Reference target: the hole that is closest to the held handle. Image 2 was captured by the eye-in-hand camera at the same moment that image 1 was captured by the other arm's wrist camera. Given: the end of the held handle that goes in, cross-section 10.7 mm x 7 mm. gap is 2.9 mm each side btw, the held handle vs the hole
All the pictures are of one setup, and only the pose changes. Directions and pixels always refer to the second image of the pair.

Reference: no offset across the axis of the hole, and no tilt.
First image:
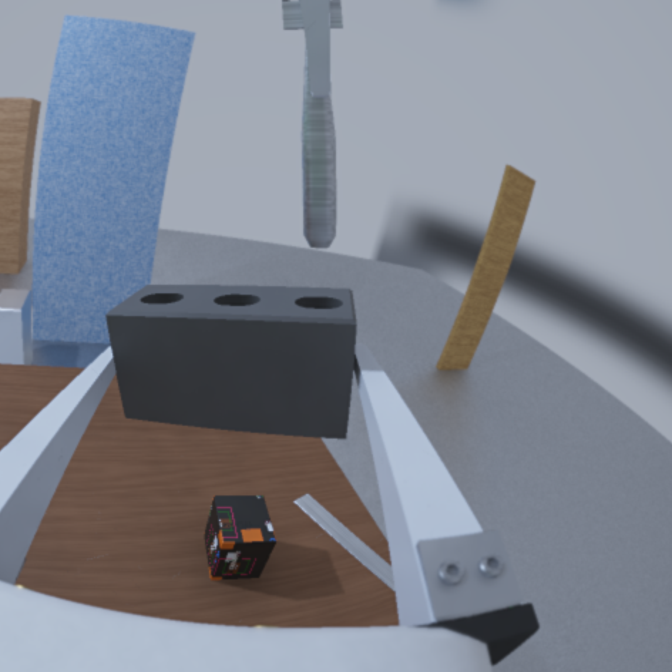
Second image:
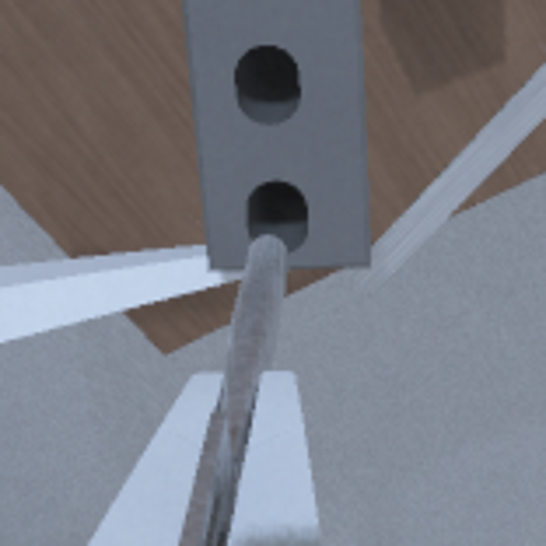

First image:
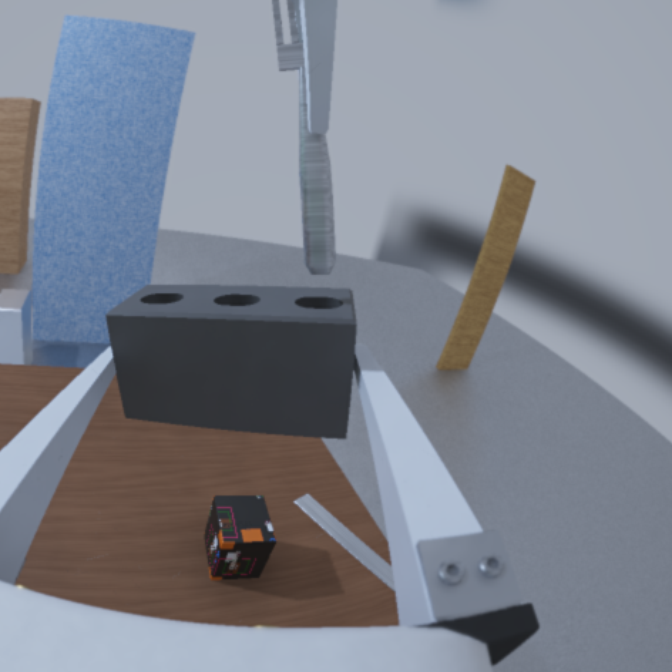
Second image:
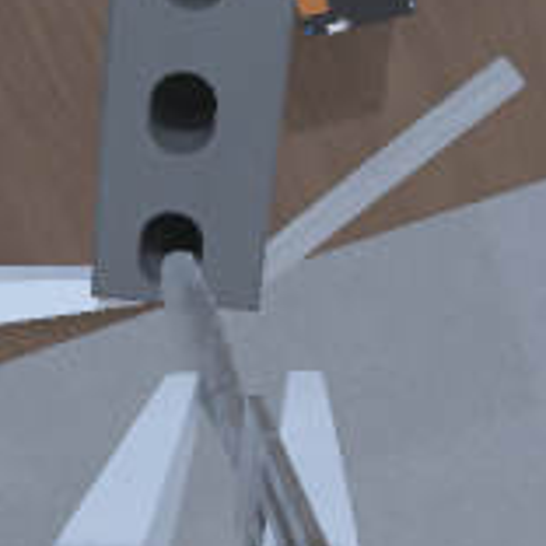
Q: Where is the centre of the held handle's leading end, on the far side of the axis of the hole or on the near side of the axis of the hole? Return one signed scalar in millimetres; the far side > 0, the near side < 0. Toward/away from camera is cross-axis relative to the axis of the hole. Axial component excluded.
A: 0.3

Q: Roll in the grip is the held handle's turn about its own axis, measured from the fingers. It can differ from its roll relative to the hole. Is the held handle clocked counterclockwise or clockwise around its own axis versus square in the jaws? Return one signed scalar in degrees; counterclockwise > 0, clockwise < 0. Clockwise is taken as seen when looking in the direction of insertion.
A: -9.7

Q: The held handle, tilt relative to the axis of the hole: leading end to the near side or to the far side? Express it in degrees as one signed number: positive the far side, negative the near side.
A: 3.6

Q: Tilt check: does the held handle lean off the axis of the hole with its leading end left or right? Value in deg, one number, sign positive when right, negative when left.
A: -9.1

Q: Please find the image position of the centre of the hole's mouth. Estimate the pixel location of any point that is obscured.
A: [170, 250]

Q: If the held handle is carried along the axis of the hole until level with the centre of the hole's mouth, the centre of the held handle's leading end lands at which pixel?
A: [178, 253]
